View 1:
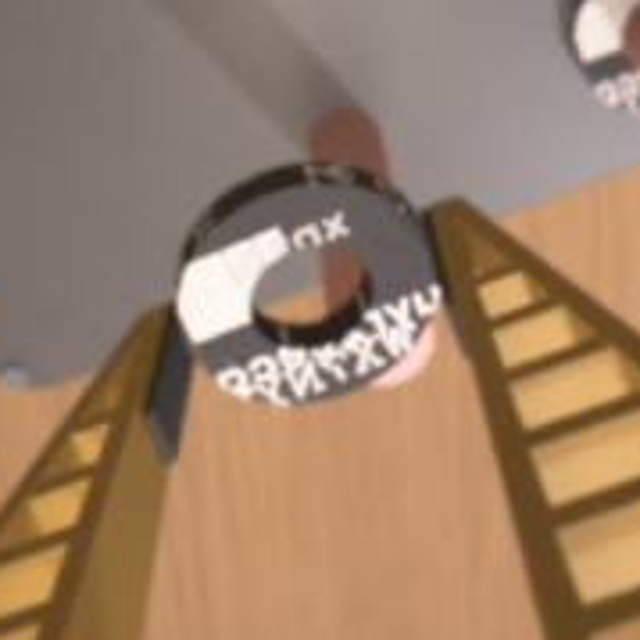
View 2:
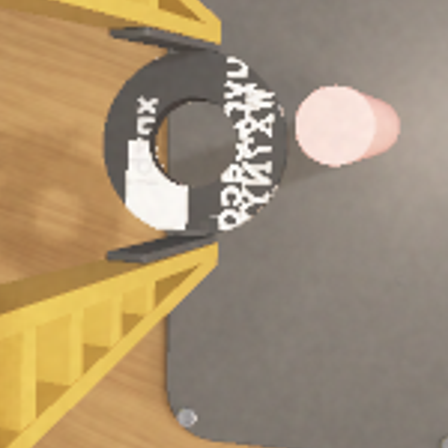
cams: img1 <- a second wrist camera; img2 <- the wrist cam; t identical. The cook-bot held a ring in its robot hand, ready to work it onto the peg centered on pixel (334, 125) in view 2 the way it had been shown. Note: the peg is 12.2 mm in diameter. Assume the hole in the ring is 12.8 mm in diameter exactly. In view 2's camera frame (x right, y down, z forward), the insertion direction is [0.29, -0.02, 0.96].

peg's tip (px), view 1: x=381, y=340
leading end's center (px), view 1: x=303, y=271
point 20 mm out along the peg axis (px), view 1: x=402, y=457
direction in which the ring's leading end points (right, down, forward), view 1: [-0.17, -0.39, 0.91]
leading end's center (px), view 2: x=198, y=144
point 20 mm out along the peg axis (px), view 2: x=312, y=124
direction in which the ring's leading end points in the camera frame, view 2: [0.17, 0.06, 0.98]
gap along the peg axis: 11 mm
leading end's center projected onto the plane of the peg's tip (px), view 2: x=218, y=143
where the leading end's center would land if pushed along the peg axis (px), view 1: x=299, y=220
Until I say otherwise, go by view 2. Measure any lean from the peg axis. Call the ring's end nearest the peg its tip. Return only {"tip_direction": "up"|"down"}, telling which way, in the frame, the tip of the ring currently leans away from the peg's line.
{"tip_direction": "down"}
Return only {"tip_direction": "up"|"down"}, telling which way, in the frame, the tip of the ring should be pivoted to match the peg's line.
{"tip_direction": "up"}
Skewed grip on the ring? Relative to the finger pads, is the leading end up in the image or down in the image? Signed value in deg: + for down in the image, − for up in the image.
5
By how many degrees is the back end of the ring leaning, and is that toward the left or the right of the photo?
7°, toward the right.
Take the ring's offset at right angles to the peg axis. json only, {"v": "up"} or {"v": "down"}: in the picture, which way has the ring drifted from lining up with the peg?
{"v": "down"}
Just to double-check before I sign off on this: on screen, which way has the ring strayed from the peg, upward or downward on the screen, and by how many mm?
Downward, 3 mm
